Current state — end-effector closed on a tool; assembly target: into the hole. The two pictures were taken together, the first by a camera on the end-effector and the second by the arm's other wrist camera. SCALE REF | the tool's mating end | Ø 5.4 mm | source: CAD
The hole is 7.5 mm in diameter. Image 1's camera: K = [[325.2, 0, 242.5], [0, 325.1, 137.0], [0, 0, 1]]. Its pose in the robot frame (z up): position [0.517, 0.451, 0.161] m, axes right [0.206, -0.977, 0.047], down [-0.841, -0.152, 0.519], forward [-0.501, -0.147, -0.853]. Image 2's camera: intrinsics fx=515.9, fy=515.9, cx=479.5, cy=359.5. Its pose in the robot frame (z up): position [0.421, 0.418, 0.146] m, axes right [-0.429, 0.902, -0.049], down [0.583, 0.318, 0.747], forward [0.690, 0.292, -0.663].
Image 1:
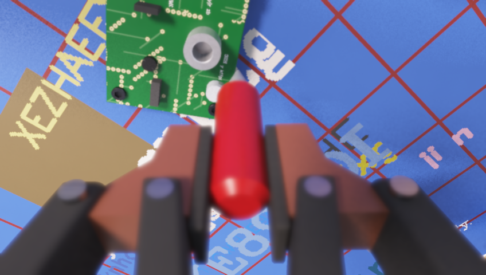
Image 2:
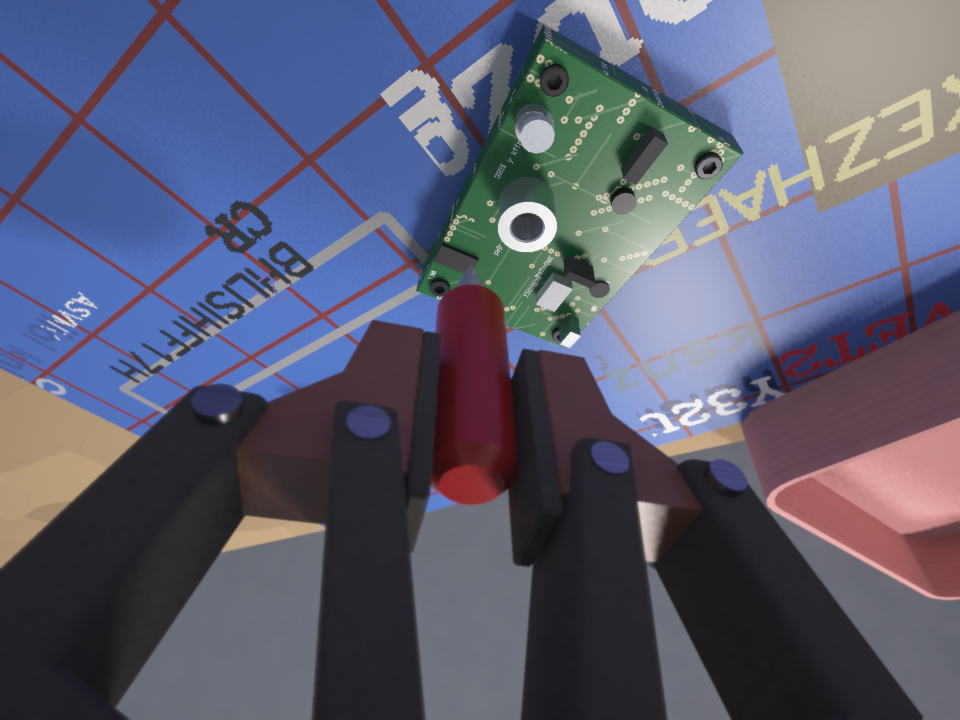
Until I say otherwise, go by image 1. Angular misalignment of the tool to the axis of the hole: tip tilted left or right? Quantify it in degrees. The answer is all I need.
right, 1 degree
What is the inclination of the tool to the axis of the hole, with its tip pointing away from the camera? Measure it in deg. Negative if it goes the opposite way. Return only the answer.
-9
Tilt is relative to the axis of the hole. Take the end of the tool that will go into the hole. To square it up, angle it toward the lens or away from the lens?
Away from the lens
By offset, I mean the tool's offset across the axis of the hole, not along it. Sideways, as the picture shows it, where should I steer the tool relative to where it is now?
Further left
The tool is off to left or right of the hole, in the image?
Right
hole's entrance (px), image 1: (202, 52)
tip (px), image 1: (237, 70)
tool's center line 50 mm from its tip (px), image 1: (239, 192)
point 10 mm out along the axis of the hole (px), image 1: (200, 61)
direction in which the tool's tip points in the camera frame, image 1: [-0.02, -0.65, 0.76]
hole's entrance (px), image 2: (527, 228)
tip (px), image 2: (470, 267)
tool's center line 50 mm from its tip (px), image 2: (471, 461)
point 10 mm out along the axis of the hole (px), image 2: (527, 254)
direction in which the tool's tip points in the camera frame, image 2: [-0.02, -0.65, 0.76]
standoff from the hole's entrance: 19.3 mm
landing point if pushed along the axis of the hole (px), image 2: (475, 214)
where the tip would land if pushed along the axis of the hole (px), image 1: (236, 52)
